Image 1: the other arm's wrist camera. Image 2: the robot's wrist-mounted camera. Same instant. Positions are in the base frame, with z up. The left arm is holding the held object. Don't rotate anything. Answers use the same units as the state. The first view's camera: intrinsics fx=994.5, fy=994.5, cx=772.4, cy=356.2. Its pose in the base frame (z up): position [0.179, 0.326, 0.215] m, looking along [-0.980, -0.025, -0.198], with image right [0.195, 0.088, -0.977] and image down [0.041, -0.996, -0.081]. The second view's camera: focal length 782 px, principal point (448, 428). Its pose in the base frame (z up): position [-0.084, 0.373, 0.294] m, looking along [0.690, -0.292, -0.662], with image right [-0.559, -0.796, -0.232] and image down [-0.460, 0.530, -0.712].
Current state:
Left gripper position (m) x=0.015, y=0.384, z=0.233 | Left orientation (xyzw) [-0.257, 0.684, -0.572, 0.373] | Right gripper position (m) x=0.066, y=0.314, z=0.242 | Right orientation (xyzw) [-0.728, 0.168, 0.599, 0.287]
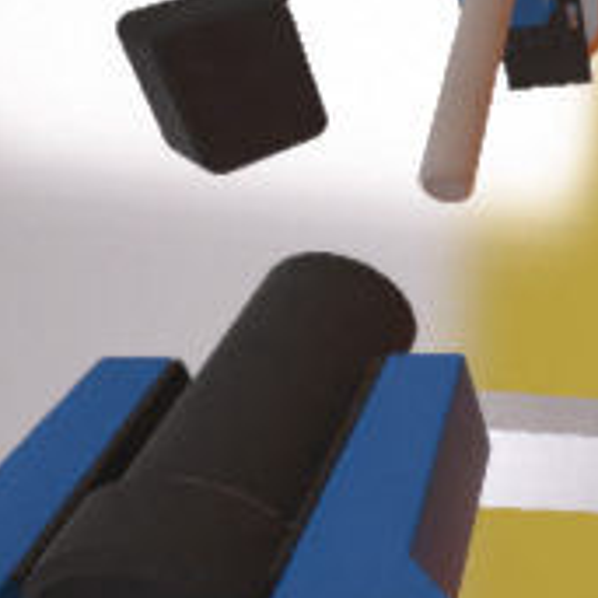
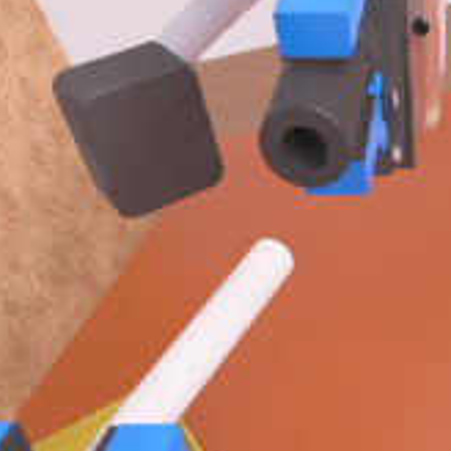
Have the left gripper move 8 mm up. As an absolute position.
x=0.015, y=0.384, z=0.241
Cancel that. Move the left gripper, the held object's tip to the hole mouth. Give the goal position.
x=0.031, y=0.367, z=0.241
